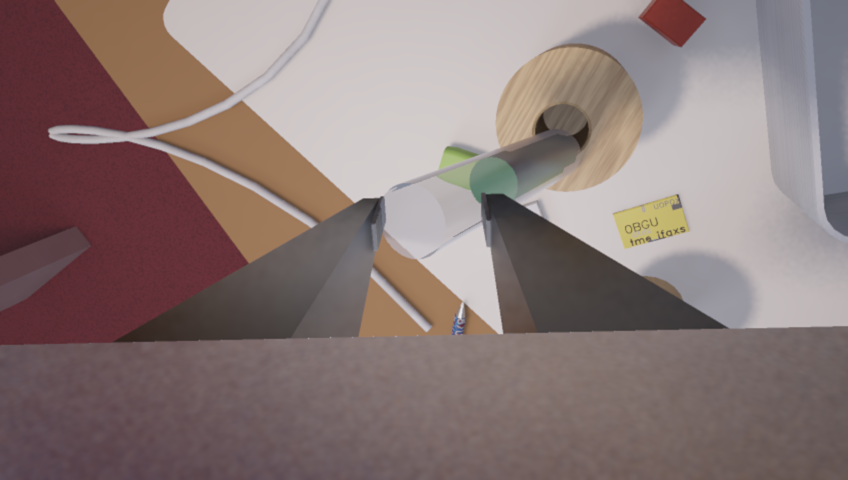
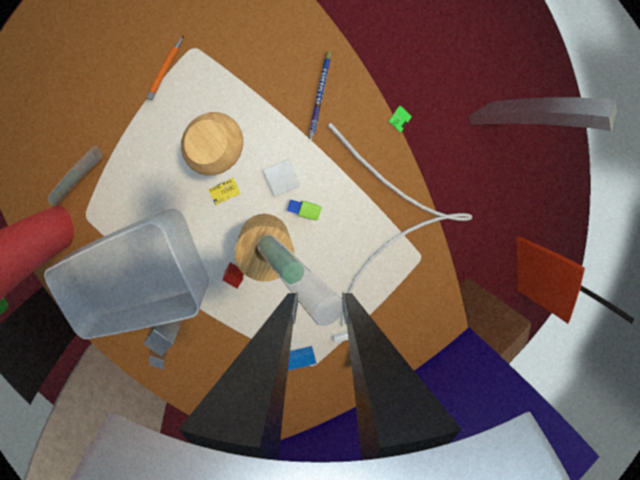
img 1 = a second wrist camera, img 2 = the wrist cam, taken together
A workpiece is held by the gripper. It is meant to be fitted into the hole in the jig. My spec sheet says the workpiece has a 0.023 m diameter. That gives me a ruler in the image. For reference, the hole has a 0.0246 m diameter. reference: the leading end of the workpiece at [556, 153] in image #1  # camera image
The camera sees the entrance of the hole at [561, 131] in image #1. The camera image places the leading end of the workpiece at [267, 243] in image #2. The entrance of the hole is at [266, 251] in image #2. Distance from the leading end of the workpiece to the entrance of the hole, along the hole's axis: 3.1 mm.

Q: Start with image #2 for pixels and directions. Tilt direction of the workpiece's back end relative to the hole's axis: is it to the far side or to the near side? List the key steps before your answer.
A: Leading end at [267, 243]
50 mm back along its center line: [284, 263]
If it were straight, that would be at [268, 263]
The difference has a component of 1.5 px to the far side
At about 1.04 px/mm, that's 1.5 / 1.04 = 1.4 mm
Its back end leans asin(1.4 / 50) = 2° that way, so its leading end points to the near side
Answer: Far side
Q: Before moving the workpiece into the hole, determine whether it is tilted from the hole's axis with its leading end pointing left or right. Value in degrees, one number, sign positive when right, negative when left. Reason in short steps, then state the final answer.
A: Leading end at [267, 243]
50 mm back along its center line: [284, 263]
If it were straight, that would be at [268, 263]
The difference has a component of 16.1 px right
At about 1.14 px/mm, that's 16.1 / 1.14 = 14.1 mm
Its back end leans asin(14.1 / 50) = 16° that way, so its leading end points left
Answer: -16
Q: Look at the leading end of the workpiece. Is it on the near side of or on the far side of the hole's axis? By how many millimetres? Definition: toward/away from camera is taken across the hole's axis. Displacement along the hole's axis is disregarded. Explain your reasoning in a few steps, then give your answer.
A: Leading end at [267, 243], hole at [266, 251]
Gap along the axis ≈ 3.1 mm
Pushed straight in, it lands at [267, 242]
Its miss has a component of 8.7 px to the near side
Scale that way ≈ 0.87 px/mm
Offset = 8.7 / 0.87 = 10.0 mm
Answer: Near side, 10.0 mm
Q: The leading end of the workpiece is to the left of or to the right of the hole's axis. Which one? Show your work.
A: Leading end at [267, 243], hole at [266, 251]
Gap along the axis ≈ 3.1 mm
Pushed straight in, it lands at [267, 242]
Its miss has a component of 1.2 px right
Scale that way ≈ 0.92 px/mm
Offset = 1.2 / 0.92 = 1.3 mm
Answer: Right
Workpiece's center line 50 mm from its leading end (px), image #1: [514, 173]
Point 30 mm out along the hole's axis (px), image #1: [558, 143]
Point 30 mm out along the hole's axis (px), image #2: [267, 263]
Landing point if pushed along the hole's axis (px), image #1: [557, 152]
